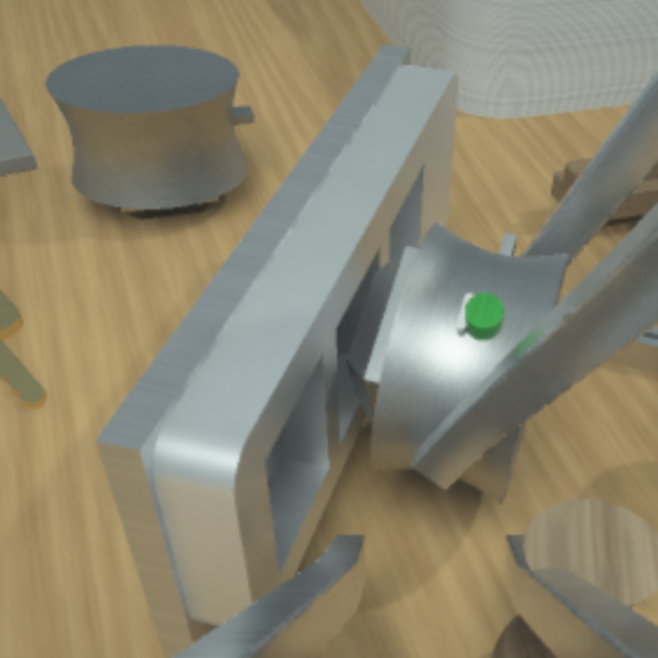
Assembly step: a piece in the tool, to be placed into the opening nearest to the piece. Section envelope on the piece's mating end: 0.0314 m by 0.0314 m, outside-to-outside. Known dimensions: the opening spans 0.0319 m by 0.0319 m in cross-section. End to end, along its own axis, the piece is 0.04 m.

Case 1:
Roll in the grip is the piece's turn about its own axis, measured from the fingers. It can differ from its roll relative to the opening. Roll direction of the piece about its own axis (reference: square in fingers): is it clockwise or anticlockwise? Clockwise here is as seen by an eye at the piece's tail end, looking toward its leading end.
Anticlockwise
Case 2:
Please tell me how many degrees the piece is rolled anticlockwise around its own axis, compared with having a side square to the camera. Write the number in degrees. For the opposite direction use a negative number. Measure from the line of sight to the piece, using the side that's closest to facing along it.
-24.2
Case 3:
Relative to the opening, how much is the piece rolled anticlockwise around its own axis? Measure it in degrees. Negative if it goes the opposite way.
+27.4
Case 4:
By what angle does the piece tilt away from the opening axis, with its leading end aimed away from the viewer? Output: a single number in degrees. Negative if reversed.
-1.2
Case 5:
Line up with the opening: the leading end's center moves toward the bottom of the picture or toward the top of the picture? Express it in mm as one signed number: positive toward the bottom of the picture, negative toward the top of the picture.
+2
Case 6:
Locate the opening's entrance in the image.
(359, 346)
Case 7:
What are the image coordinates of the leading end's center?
(365, 338)
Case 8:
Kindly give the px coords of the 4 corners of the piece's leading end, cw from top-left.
(373, 274), (381, 320), (356, 398), (346, 359)
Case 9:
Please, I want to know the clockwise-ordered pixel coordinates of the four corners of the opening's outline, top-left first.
(379, 246), (378, 361), (339, 444), (335, 328)
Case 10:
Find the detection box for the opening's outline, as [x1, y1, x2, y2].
[335, 246, 379, 444]
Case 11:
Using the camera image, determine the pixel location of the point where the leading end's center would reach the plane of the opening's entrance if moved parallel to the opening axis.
(361, 338)
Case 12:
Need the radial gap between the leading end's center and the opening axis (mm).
2 mm
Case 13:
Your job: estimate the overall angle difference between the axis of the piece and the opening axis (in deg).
2.7°
